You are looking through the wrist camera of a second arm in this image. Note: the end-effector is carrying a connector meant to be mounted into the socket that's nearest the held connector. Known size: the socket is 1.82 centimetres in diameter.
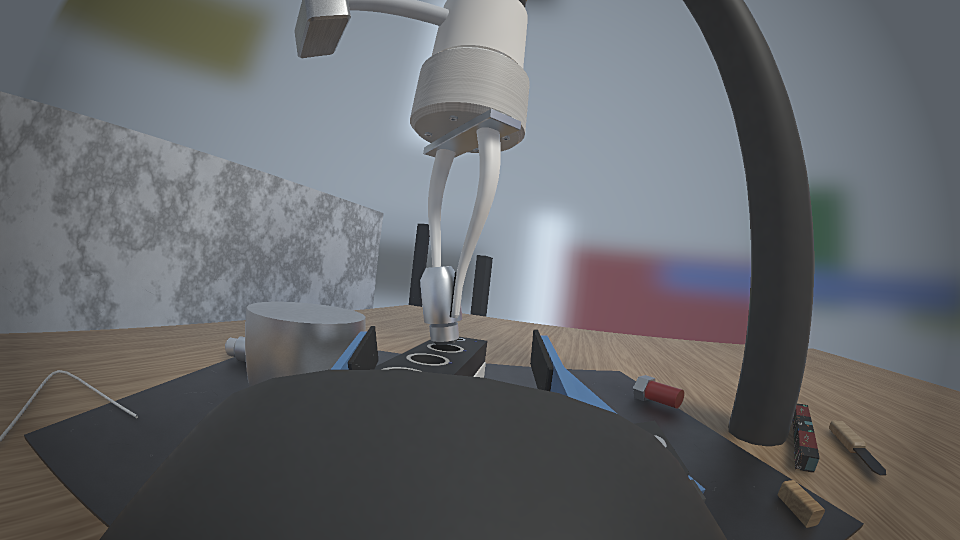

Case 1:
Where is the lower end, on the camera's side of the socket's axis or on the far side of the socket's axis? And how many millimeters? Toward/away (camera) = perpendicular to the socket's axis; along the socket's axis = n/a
Can't tell exactly from this view: somewhere between 0.0 mm and 12.0 mm to the far side. A closer look or another angle would help.
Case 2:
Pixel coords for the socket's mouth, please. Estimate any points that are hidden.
(445, 347)
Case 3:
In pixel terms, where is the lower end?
(445, 342)
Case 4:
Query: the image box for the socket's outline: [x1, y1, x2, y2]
[430, 344, 460, 351]
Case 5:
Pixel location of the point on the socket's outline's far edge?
(445, 344)
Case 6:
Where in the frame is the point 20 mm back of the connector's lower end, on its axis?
(442, 310)
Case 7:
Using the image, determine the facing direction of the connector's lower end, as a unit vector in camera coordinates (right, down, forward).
[0.08, 1.00, 0.03]
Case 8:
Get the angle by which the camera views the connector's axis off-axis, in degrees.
77
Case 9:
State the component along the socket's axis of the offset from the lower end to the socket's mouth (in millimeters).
2.0
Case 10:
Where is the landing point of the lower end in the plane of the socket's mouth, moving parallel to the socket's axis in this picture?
(445, 345)
